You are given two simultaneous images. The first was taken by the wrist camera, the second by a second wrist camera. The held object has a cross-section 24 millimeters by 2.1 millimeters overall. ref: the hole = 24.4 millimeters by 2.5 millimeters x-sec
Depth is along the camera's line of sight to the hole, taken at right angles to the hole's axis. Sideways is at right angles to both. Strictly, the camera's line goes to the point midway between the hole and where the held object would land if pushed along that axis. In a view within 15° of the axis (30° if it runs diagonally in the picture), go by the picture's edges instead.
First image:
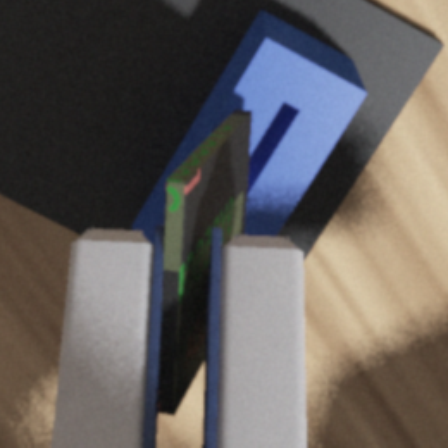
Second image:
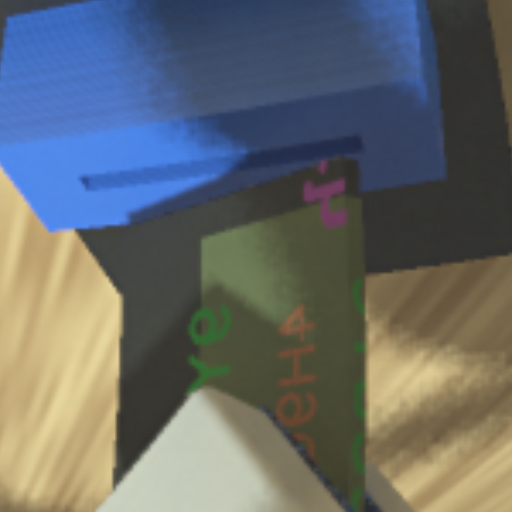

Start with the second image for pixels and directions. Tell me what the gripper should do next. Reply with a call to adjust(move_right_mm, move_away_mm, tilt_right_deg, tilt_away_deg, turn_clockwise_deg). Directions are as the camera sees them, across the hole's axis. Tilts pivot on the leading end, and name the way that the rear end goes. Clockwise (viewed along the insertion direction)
adjust(-1.3, 0.4, -5, -15, 27)
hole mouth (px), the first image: (243, 184)
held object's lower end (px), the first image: (238, 202)
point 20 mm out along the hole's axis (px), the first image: (249, 258)
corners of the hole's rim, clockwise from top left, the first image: (283, 101), (300, 110), (205, 263), (188, 255)
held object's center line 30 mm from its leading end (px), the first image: (175, 292)
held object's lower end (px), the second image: (233, 196)
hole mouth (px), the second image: (219, 165)
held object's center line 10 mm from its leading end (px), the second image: (234, 321)
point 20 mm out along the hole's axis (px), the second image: (199, 397)
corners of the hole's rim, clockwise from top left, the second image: (78, 176), (359, 134), (364, 151), (88, 191)
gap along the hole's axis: 3.0 mm
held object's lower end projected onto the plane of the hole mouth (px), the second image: (234, 163)
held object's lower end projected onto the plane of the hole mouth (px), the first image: (238, 192)
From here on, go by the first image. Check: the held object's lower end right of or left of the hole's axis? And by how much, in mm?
left, 0.8 mm
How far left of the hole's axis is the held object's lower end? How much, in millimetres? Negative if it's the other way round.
0.8
